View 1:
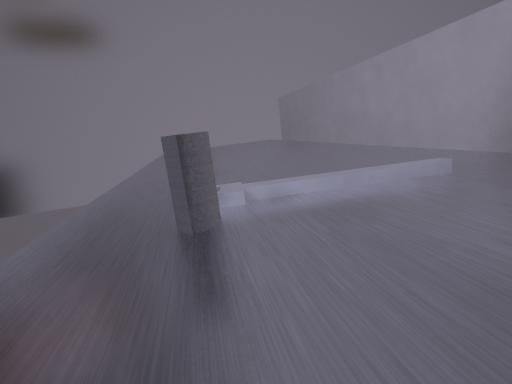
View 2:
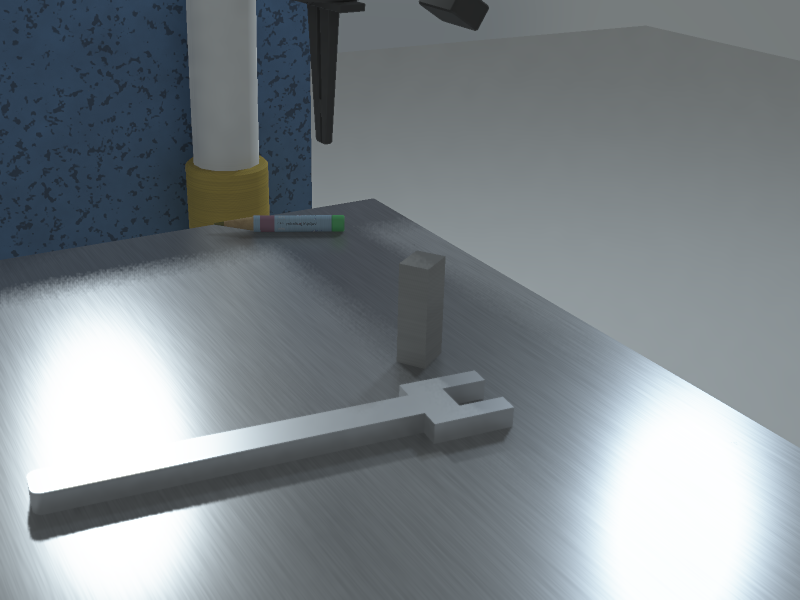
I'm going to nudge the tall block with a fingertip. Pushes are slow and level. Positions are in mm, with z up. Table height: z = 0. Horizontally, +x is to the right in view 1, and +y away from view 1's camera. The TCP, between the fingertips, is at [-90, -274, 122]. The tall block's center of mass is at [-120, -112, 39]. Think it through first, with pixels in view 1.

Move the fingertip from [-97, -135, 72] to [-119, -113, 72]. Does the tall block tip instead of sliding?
Center of mass: [192, 182]
Path: [209, 140] to [186, 142]
The push is 72 mm up, and the edge of the base is 11 mm past the center of mass.
Tipping takes table friction over about 0.2, and most tables have more.
Answer: Yes
